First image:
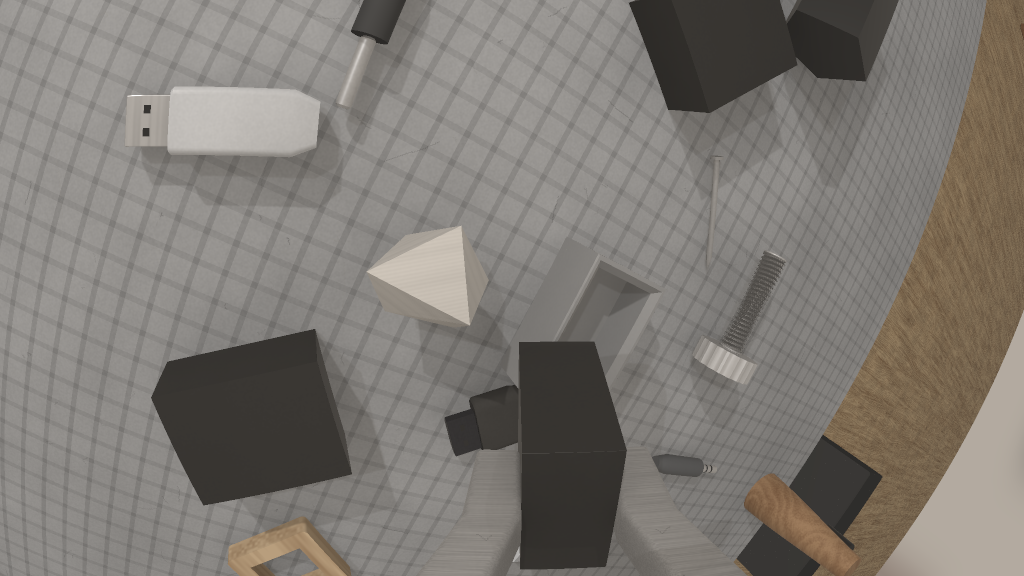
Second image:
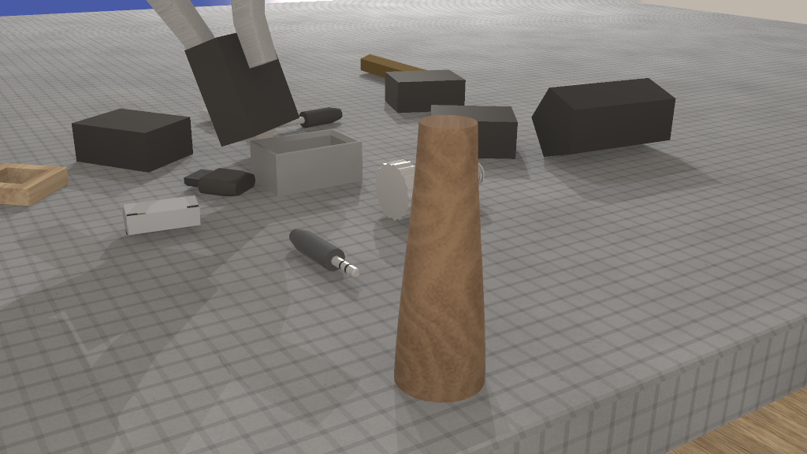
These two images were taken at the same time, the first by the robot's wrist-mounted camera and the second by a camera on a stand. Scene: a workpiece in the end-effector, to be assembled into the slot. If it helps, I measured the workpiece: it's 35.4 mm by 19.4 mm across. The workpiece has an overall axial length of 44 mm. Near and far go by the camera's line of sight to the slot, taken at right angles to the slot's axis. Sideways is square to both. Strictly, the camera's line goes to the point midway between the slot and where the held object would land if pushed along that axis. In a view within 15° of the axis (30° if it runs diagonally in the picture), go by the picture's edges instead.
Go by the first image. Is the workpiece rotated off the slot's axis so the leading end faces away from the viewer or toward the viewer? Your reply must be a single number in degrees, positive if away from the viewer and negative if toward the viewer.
13
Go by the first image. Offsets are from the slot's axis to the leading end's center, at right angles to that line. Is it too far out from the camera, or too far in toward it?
Too far in toward the camera, 1.2 mm.
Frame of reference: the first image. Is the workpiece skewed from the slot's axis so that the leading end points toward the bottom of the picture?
no
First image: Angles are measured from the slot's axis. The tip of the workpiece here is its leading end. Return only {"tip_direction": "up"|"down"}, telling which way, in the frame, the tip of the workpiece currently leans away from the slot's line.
{"tip_direction": "up"}
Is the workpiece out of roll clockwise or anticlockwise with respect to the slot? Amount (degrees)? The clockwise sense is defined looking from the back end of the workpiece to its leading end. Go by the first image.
29° anticlockwise
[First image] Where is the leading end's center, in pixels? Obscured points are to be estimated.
[554, 398]
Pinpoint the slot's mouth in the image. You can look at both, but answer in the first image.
[598, 341]
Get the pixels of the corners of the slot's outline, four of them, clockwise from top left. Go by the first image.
[602, 269], [654, 295], [593, 404], [538, 388]
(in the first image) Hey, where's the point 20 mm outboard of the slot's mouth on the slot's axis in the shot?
[637, 373]
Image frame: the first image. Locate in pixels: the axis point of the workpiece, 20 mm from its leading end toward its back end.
[560, 445]
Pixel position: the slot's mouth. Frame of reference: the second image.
[306, 141]
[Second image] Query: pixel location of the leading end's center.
[261, 131]
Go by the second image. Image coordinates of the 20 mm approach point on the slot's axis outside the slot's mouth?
[304, 98]
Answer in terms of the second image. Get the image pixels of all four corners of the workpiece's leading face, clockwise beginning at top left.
[221, 146], [268, 127], [299, 117], [253, 136]
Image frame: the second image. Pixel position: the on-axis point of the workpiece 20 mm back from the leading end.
[245, 89]
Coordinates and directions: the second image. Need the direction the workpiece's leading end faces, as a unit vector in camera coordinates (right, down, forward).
[0.32, 0.92, 0.21]
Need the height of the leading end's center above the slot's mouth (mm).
5.0
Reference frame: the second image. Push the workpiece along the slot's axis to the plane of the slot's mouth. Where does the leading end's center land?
[262, 142]
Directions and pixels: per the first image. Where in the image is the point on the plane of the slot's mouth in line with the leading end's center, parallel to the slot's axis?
[546, 390]
